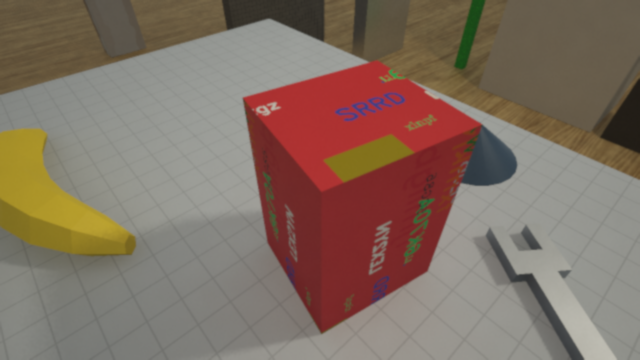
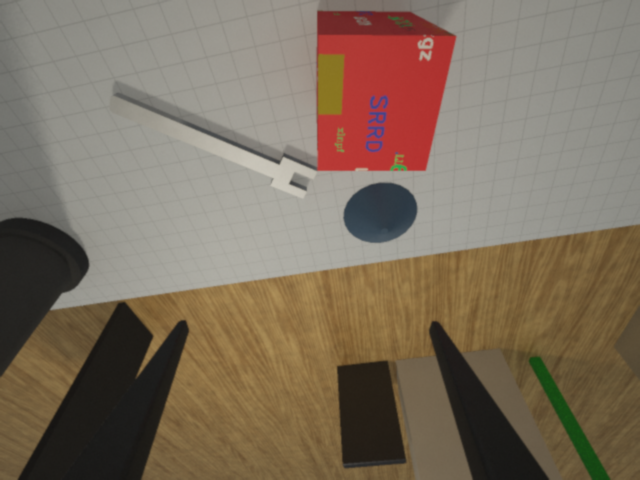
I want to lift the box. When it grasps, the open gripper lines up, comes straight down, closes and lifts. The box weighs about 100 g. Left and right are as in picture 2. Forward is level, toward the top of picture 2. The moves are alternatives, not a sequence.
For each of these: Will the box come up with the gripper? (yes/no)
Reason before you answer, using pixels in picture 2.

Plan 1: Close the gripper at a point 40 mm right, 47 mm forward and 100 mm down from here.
Open fingertips: (299, 104) and (473, 108)
Their height above the table: 92 mm
Way in: clear.
The fingers overlap it by 3 mm from their tips.
Width at the pads: 61 mm
Once gripped, the pads press on it head-on.
Weight: about 100 g
Center of mass: (367, 85), 2 mm horizontally from the middle of where it's gripped
The pads can hold that.
Answer: yes

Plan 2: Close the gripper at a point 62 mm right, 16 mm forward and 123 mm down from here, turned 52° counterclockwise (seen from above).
Open fingertips: (360, 192) and (471, 84)
Their height above the table: 69 mm
Way in: clear.
The fingers overlap it by 26 mm from their tips.
They meet a corner or a slope.
That's too steep for friction to hold.
Answer: no

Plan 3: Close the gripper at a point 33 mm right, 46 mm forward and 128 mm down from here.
Open fingertips: (288, 90) and (444, 94)
Their height above the table: 65 mm
Way in: clear.
The fingers overlap it by 31 mm from their tips.
Width at the pads: 62 mm
Once gripped, the pads press on it head-on.
Weight: about 100 g
Center of mass: (367, 85), 2 mm horizontally from the middle of where it's gripped
The pads can hold that.
Answer: yes

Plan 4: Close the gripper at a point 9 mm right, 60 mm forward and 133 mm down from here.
Open fingertips: (245, 62) and (405, 66)
Their height above the table: 59 mm
Way in: a finger hits the box at (419, 89).
Answer: no

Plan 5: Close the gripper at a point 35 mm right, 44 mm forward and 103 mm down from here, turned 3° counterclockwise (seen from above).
Open fingertips: (291, 112) and (463, 107)
Their height above the table: 90 mm
Way in: clear.
The fingers overlap it by 6 mm from their tips.
Width at the pads: 62 mm
Once gripped, the pads press on it head-on.
Weight: about 100 g
Center of mass: (367, 85), 2 mm horizontally from the middle of where it's gripped
The pads can hold that.
Answer: yes

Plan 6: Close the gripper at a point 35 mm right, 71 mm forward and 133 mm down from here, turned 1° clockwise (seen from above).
Open fingertips: (290, 37) and (455, 46)
Their height above the table: 60 mm
Way in: clear.
The fingers overlap it by 36 mm from their tips.
Width at the pads: 61 mm
Once gripped, the pads press on it head-on.
Weight: about 100 g
Center of mass: (367, 85), 25 mm horizontally from the middle of where it's gripped
The pads can hold that.
Answer: yes

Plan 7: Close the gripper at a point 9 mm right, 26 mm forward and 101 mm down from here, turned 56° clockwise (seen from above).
Open fingertips: (278, 71) and (365, 203)
Their height above the table: 92 mm
Way in: clear.
The fingers overlap it by 3 mm from their tips.
They meet a corner or a slope.
That's too steep for friction to hold.
Answer: no

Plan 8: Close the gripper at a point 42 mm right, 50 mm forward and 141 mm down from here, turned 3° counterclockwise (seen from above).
Open fingertips: (305, 80) and (455, 75)
Their height above the table: 51 mm
Way in: clear.
The fingers overlap it by 44 mm from their tips.
Width at the pads: 62 mm
Once gripped, the pads press on it head-on.
Weight: about 100 g
Center of mass: (367, 85), 6 mm horizontally from the middle of where it's gripped
The pads can hold that.
Answer: yes
